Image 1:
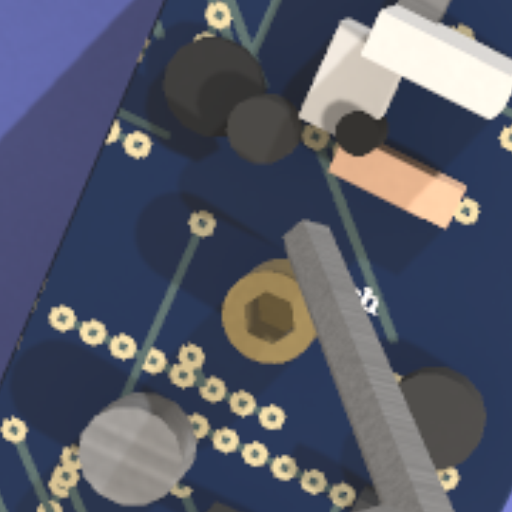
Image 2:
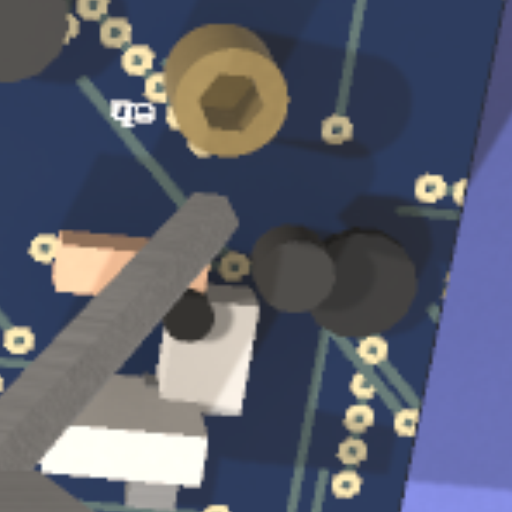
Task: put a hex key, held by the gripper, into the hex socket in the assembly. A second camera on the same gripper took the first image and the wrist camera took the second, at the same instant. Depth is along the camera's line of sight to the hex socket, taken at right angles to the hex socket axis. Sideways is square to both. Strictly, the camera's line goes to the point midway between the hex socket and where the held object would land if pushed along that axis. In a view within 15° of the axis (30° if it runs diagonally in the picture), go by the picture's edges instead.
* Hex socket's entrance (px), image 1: (269, 317)
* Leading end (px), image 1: (308, 242)
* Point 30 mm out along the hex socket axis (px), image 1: (160, 418)
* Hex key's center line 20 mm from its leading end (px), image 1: (352, 350)
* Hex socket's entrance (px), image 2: (231, 102)
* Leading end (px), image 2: (209, 219)
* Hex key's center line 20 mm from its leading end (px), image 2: (122, 315)
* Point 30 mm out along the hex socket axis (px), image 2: (316, 285)
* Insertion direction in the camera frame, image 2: [0.01, -0.37, 0.93]
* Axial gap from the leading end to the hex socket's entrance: 1.9 mm
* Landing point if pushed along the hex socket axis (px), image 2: (205, 208)
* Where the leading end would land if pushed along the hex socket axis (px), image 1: (313, 238)
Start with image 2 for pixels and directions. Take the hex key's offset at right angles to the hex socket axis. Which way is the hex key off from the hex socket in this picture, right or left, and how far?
Left, 3.9 mm
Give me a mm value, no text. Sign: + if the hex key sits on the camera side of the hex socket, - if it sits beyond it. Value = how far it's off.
-5.7
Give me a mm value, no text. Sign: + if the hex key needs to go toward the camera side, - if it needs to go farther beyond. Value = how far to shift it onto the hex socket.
5.7
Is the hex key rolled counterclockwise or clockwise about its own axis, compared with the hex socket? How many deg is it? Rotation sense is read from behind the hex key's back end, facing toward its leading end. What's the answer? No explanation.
6 degrees counterclockwise
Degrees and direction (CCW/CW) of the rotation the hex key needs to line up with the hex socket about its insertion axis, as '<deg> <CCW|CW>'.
6 CW
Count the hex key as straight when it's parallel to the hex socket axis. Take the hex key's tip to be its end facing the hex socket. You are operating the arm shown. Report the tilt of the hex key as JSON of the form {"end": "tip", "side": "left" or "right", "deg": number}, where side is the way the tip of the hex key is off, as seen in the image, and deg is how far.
{"end": "tip", "side": "right", "deg": 18}
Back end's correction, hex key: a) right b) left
a
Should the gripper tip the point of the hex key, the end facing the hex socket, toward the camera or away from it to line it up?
Toward the camera
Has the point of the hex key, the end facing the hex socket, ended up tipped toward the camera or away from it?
Away from it
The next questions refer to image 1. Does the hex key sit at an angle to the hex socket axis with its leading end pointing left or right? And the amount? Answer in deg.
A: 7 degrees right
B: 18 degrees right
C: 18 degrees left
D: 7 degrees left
C
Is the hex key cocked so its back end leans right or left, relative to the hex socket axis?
Right
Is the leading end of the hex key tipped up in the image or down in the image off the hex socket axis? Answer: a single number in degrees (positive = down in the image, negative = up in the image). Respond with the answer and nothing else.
-11
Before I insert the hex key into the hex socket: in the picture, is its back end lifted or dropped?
Dropped
